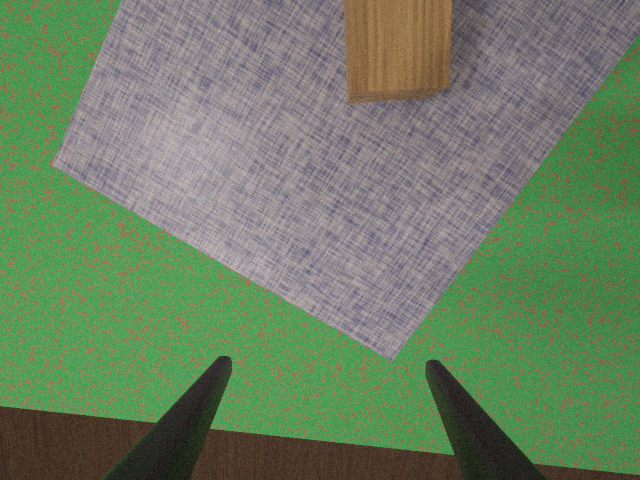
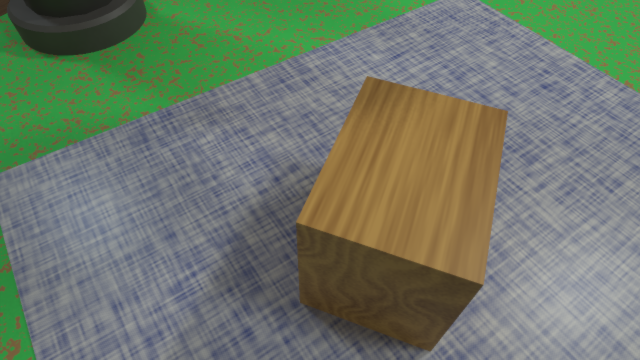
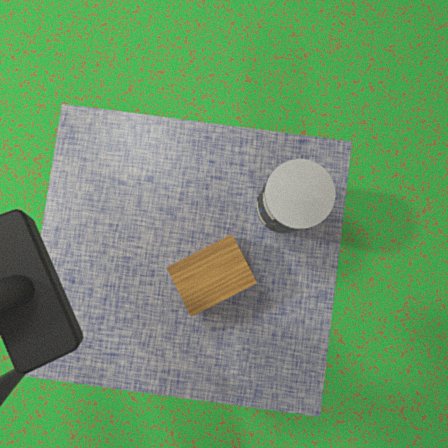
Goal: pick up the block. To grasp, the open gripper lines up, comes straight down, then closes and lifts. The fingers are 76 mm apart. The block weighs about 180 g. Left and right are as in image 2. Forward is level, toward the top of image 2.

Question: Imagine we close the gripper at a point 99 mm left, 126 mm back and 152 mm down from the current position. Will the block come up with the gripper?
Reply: Yes.
